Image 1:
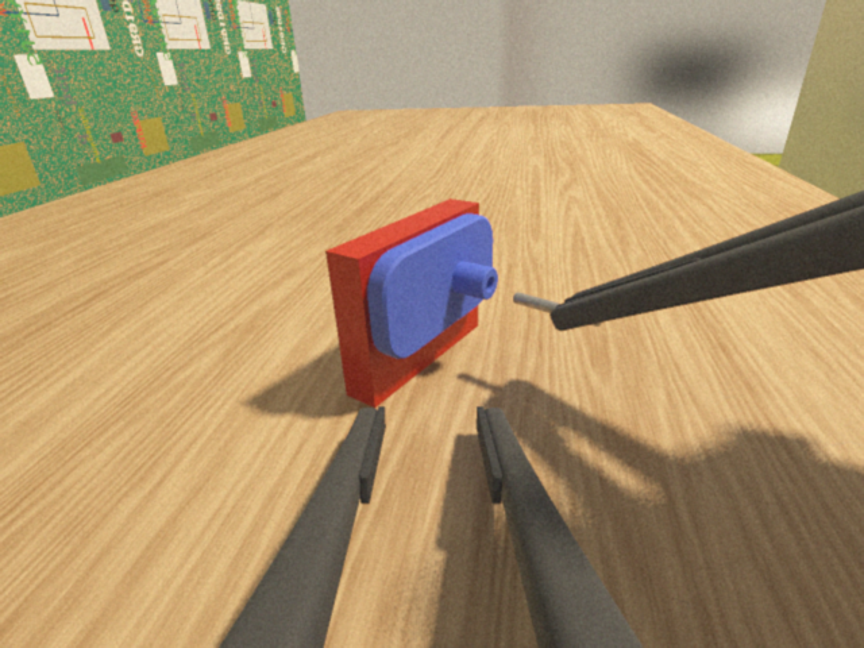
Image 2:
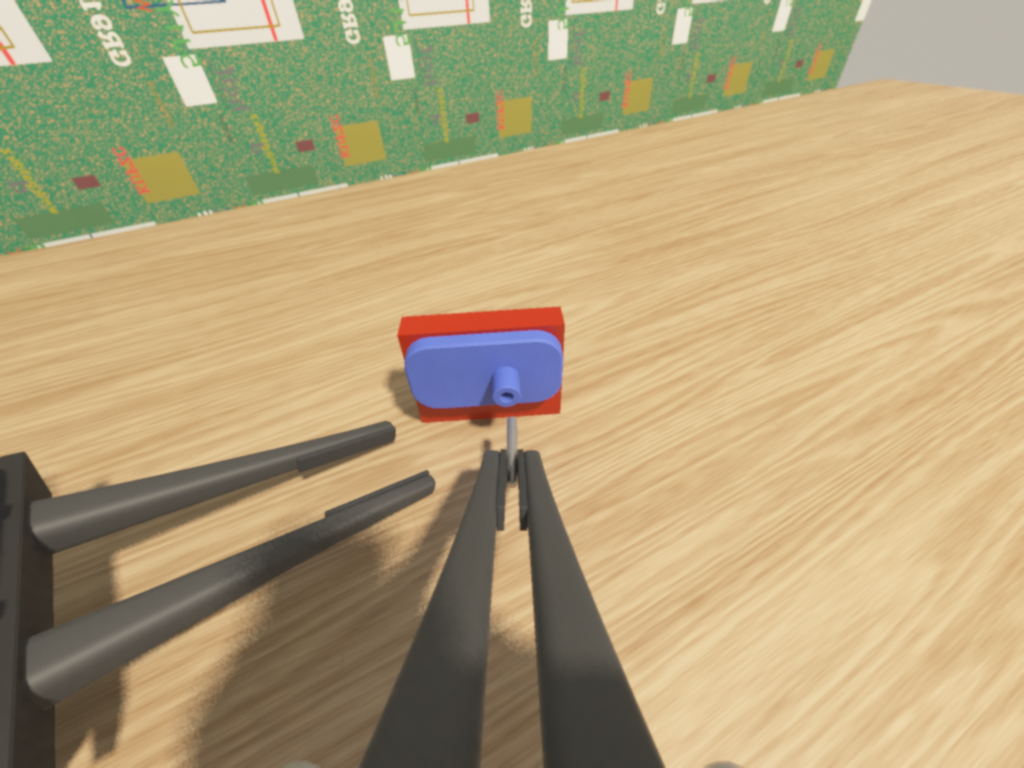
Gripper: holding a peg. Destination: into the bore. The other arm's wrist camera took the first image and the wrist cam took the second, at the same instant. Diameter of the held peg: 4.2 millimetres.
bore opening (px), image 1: [490, 284]
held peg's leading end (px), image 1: [515, 297]
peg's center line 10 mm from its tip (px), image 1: [540, 304]
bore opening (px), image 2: [506, 397]
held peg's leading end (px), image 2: [511, 419]
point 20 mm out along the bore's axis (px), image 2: [508, 434]
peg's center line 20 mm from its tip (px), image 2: [511, 460]
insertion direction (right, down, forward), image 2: [-0.05, -0.69, 0.73]
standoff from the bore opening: 0.90 cm
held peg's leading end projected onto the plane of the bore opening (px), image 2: [510, 403]
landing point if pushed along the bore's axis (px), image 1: [492, 291]

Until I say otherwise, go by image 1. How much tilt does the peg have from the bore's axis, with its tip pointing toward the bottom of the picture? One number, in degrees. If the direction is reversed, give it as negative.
-2

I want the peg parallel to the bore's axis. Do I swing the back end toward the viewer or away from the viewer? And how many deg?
2° away

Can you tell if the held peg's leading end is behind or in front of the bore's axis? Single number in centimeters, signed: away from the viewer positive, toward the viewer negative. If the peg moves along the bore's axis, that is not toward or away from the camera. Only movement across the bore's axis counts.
0.31

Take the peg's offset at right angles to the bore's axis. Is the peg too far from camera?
Yes
